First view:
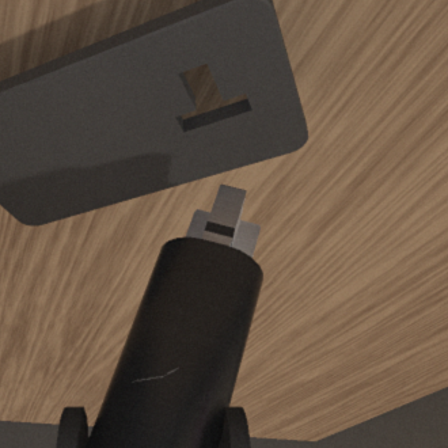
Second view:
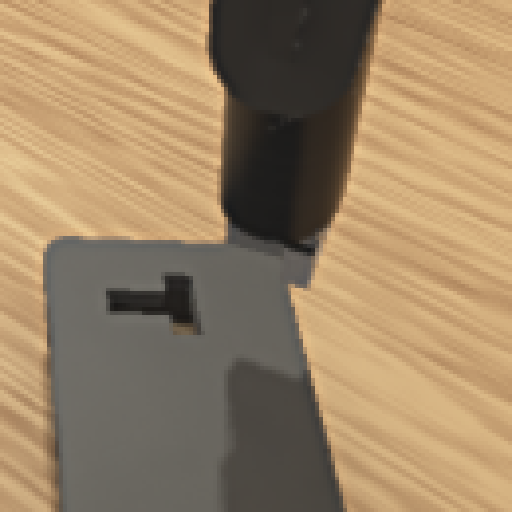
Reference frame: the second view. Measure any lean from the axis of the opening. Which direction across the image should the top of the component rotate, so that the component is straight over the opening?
Right
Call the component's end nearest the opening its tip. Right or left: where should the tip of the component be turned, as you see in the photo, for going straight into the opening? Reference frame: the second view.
left
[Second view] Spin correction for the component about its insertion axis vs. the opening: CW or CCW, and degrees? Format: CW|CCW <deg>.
CCW 24
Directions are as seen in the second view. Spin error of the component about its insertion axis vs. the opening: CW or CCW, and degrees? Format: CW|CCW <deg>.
CW 24
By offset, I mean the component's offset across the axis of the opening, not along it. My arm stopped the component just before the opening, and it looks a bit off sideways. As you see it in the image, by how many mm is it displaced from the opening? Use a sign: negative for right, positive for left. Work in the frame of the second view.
-17 mm
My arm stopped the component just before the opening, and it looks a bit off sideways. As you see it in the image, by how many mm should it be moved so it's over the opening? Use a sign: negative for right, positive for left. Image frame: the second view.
+17 mm
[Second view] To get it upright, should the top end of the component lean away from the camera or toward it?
away
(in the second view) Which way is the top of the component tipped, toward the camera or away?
toward
